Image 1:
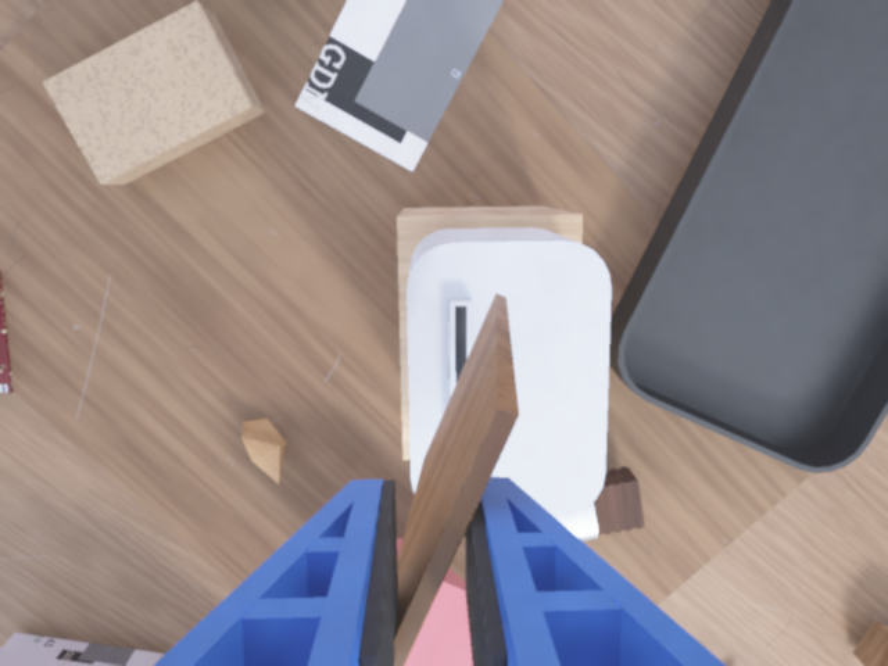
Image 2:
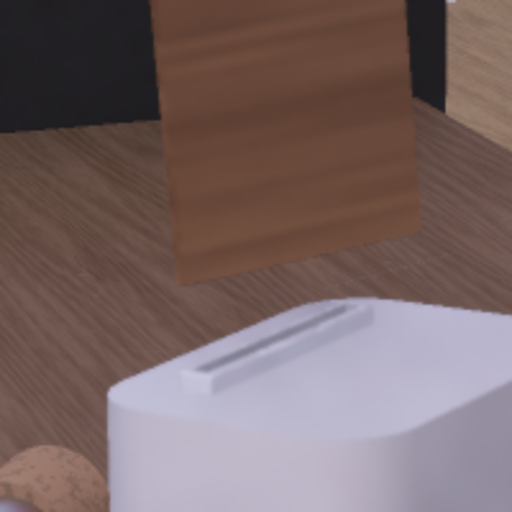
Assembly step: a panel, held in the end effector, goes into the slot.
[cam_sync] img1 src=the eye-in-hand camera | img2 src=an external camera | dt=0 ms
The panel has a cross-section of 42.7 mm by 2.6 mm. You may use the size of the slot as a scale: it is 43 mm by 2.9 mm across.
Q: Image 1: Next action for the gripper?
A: Tilt the panel's back end 5° to the right, pivoting on its tip. Turn it 23° anticlockwise, as seen from its back end. Shift the panel 1.1 mm to the left and 6.0 mm further from the camera. Then guide it straight in.
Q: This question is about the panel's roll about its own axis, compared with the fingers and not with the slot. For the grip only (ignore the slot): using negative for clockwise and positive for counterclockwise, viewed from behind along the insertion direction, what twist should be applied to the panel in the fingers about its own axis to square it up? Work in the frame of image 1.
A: 23°
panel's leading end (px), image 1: (463, 380)
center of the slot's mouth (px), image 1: (461, 392)
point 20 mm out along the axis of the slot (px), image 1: (466, 418)
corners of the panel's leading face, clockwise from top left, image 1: (495, 292), (506, 297), (433, 462), (423, 458)
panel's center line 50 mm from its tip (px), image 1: (451, 459)
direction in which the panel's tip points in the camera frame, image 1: [0.07, -0.20, 0.98]
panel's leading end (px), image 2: (301, 258)
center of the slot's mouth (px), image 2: (279, 337)
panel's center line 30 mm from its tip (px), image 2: (284, 57)
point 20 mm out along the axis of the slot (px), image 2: (278, 205)
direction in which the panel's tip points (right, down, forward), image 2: [0.12, 0.94, 0.30]
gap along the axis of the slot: 10.6 mm
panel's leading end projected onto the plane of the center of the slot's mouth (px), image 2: (301, 327)
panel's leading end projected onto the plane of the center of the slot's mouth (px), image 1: (461, 368)
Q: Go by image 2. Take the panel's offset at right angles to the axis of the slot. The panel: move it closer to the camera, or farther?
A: Closer
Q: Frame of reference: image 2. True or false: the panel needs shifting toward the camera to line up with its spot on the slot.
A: True
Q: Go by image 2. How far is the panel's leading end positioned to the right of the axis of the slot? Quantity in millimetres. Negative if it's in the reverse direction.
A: 3.3
